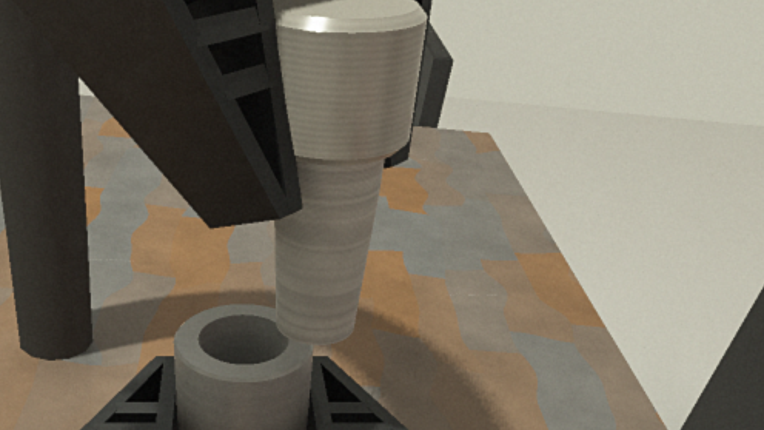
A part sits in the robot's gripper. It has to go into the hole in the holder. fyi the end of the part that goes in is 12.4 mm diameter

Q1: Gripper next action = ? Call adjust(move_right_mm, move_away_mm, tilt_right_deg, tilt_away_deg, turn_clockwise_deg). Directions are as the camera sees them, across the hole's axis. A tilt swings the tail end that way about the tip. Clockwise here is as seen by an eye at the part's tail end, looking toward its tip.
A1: adjust(-9.7, 3.6, 0, 0, 0)
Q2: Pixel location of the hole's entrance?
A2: (243, 338)
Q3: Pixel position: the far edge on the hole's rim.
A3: (246, 314)
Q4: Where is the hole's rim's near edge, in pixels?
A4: (240, 364)
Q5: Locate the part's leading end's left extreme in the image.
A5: (276, 322)
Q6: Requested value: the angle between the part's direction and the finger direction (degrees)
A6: 23°
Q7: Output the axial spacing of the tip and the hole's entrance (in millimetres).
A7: 5.2 mm
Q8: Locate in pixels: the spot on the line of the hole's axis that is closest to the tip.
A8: (244, 306)
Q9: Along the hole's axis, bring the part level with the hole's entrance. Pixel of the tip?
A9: (312, 356)
